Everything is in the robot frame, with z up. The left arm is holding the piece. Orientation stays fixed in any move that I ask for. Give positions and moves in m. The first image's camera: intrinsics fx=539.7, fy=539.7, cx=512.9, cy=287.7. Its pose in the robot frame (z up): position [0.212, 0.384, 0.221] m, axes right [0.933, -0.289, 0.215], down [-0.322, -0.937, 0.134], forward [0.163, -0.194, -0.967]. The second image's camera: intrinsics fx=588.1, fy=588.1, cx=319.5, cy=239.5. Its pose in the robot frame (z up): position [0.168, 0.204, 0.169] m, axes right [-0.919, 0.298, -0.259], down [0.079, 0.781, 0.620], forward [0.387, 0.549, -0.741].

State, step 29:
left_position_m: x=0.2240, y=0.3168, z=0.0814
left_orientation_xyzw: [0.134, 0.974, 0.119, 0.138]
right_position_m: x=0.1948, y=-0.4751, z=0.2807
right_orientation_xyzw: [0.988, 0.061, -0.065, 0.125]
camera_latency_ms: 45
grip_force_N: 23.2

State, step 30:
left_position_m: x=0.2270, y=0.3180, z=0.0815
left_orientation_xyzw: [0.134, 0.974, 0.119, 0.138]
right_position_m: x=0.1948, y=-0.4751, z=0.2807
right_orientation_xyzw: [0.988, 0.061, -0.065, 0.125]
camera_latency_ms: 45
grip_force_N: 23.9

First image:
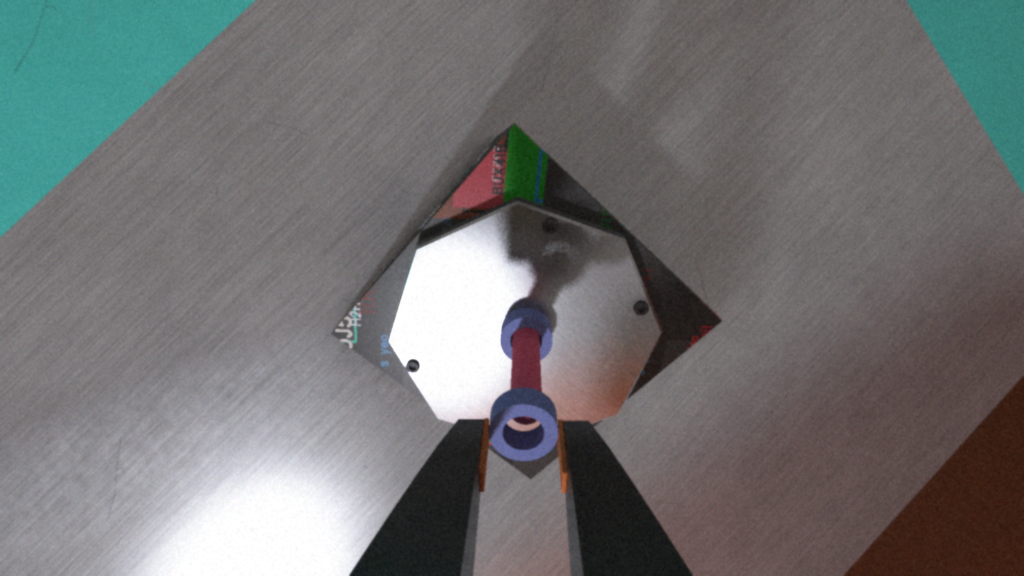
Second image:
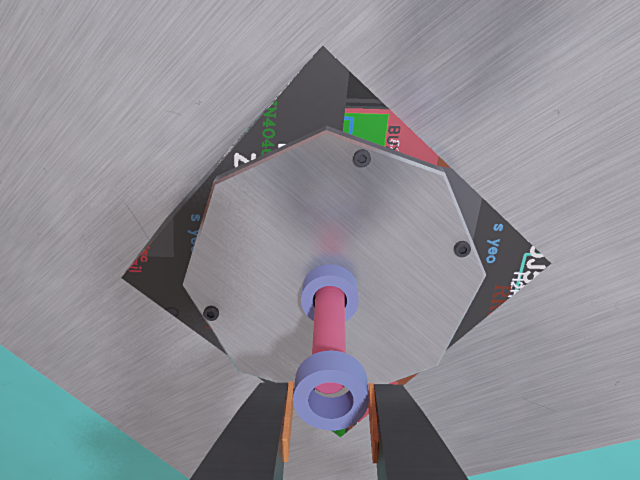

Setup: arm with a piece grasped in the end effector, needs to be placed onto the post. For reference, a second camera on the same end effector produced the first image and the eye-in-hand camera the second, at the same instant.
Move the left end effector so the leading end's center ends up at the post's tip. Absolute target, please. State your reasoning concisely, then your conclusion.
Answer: Now at x=0.2270, y=0.3180, z=0.0815
Move by x=0.0008, y=0.0003, z=0.0001
x: 0.2270 + 0.0008 = 0.2278
y: 0.3180 + 0.0003 = 0.3183
z: 0.0815 + 0.0001 = 0.0816
Answer: x=0.2278, y=0.3183, z=0.0816

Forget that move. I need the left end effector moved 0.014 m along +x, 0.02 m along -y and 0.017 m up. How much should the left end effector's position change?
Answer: x=0.0140, y=-0.0200, z=0.0170
